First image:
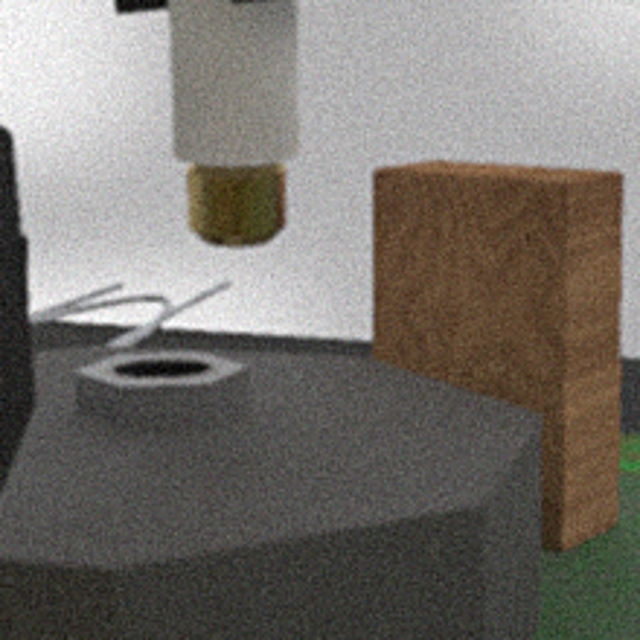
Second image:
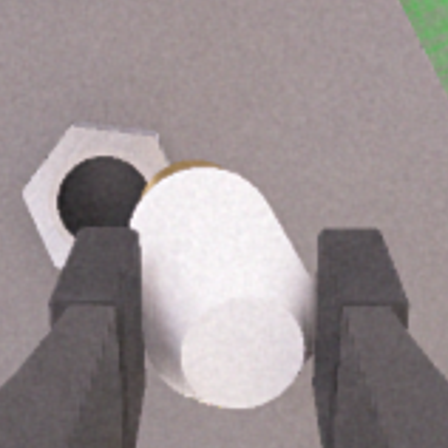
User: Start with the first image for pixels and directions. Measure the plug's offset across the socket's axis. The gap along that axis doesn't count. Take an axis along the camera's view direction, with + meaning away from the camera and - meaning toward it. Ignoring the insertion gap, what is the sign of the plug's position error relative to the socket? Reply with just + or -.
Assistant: -
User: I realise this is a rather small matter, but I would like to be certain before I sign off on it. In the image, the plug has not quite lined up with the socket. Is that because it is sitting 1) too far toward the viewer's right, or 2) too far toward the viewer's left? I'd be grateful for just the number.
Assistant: 1
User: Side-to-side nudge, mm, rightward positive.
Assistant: -12.5 mm
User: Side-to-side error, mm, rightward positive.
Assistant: 12.5 mm
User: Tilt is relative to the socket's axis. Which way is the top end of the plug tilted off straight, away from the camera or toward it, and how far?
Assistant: Toward the camera, 6.8 degrees
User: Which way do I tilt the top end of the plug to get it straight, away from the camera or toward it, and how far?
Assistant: Away from the camera, 6.8 degrees
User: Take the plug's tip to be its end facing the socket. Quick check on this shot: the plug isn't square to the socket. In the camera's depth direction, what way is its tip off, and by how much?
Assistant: Away from the camera, 6.8°
